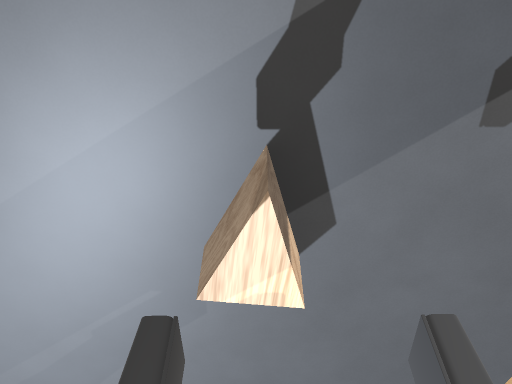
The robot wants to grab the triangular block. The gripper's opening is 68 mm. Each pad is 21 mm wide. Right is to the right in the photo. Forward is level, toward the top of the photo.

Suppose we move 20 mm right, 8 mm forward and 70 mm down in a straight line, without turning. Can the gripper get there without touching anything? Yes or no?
No
